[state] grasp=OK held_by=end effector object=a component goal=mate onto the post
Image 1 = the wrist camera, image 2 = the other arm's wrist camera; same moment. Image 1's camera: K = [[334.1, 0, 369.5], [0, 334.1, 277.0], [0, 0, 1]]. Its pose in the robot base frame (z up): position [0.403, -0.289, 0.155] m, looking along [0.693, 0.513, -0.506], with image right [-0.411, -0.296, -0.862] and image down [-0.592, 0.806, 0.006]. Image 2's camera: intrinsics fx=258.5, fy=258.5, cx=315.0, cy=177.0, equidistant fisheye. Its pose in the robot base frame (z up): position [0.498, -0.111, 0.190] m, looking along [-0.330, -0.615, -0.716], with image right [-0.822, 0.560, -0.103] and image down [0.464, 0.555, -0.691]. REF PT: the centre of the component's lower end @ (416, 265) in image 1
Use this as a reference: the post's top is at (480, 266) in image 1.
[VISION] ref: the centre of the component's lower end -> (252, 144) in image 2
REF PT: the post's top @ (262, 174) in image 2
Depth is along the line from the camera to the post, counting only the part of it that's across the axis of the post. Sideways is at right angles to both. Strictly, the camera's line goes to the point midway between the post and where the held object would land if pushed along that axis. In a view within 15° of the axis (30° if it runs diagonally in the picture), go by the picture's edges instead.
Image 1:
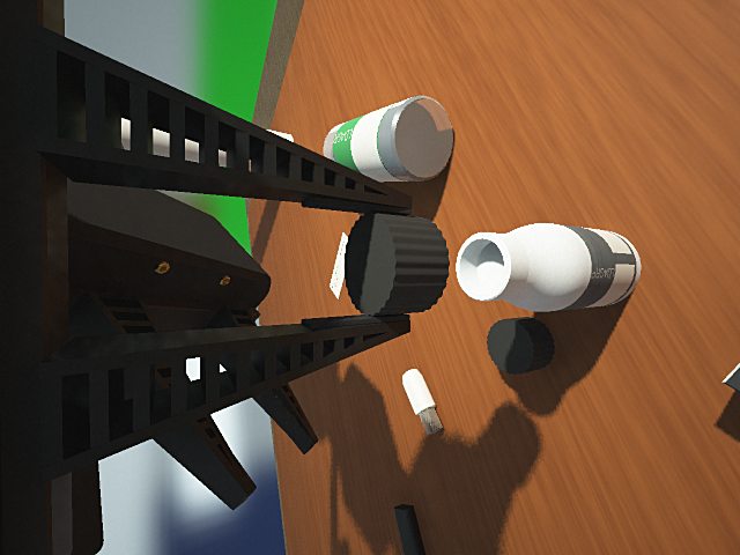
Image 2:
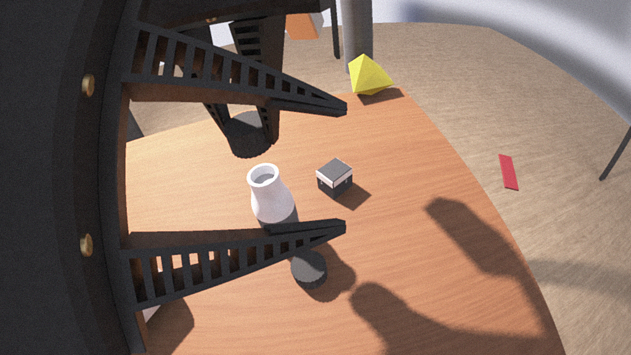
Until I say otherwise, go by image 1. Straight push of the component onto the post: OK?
Yes. It's lined up and straight, so guide it straight on.
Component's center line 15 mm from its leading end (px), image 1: (372, 264)
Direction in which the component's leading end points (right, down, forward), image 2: [0.11, 0.69, 0.71]
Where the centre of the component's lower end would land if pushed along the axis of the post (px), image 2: (262, 174)
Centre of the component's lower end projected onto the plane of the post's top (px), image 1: (480, 266)
